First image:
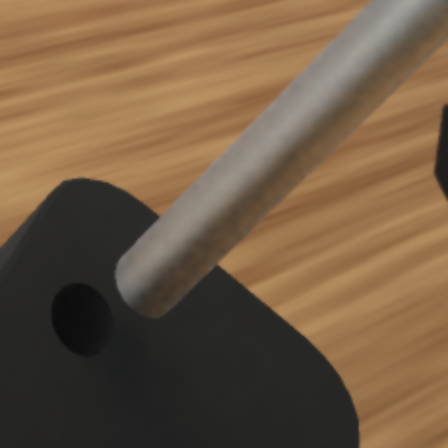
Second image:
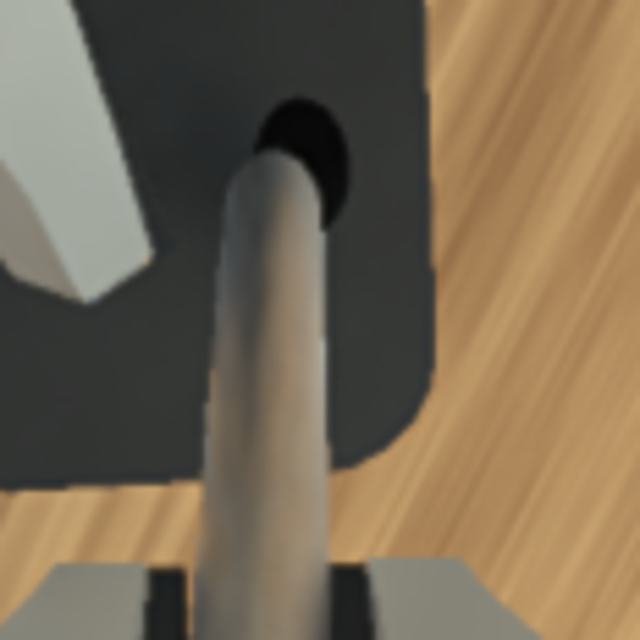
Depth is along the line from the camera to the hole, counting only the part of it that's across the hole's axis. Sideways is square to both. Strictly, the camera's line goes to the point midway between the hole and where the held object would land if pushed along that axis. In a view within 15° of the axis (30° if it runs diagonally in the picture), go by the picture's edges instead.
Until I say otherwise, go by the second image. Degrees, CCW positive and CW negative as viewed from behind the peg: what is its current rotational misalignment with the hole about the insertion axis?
-3.1°

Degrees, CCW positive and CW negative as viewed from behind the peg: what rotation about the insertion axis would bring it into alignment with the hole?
3.1°

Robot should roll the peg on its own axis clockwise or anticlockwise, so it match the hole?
anticlockwise

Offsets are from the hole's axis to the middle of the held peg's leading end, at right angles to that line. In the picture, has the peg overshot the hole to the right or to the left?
It has overshot to the left.

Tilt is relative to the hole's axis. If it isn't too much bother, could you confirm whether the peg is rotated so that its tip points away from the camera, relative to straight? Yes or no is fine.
No

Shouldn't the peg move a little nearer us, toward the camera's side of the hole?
Yes
